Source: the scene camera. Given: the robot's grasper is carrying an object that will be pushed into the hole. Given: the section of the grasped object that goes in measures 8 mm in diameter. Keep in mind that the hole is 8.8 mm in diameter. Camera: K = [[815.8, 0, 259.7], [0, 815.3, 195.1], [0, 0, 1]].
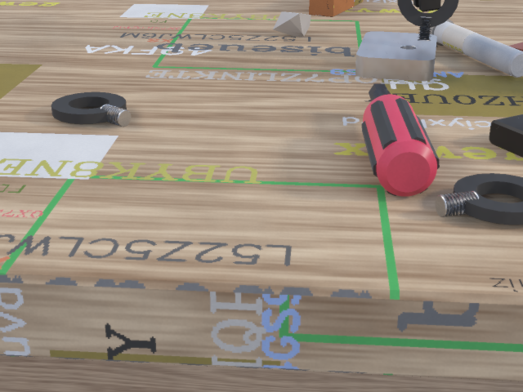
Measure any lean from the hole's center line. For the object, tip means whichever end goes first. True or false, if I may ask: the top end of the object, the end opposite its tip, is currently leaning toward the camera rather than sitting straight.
False
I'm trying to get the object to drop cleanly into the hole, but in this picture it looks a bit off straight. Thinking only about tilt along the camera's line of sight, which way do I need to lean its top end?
Toward the camera
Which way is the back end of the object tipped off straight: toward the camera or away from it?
The back end is tipped away from the camera.
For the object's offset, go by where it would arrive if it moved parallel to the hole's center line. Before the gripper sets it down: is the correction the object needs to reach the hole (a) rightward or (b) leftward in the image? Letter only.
b
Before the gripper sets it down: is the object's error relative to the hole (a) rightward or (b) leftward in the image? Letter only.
a
